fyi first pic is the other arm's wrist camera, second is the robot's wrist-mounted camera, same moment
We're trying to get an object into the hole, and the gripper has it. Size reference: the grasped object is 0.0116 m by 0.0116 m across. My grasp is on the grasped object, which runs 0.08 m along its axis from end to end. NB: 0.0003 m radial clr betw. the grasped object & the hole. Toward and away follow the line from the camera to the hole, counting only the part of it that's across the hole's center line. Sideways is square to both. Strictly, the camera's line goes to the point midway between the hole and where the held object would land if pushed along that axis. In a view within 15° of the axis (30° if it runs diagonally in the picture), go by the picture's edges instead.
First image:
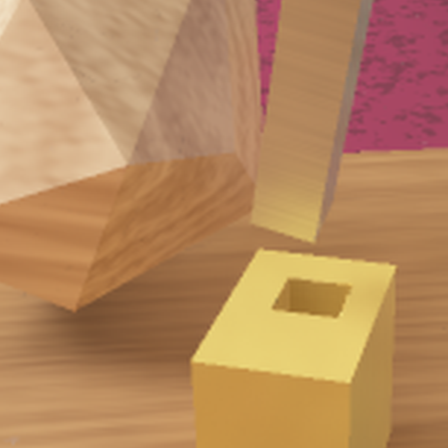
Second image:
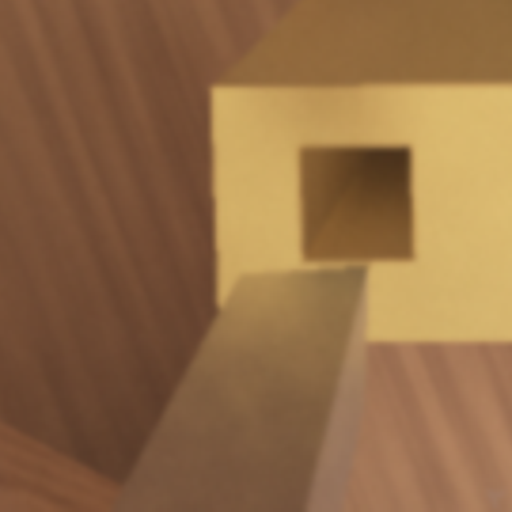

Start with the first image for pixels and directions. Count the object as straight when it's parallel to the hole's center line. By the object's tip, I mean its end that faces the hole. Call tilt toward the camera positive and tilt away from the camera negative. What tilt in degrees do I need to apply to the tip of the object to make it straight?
+14.7°
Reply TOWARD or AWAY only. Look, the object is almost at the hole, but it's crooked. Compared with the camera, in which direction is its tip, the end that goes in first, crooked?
AWAY
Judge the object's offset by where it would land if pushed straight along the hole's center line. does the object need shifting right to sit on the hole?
yes
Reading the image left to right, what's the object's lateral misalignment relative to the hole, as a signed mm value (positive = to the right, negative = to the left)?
-3.6 mm
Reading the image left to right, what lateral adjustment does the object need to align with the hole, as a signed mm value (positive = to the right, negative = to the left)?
+3.6 mm
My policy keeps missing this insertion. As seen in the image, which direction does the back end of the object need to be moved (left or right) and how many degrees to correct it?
Left, 8.2 degrees
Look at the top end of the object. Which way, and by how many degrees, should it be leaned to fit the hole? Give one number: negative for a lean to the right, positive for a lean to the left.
+8.2°
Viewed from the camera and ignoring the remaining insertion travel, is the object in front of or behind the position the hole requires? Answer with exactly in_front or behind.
behind
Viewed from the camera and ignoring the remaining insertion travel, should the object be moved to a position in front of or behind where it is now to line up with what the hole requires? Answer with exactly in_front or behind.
in_front
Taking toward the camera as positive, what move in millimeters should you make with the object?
0.9 mm
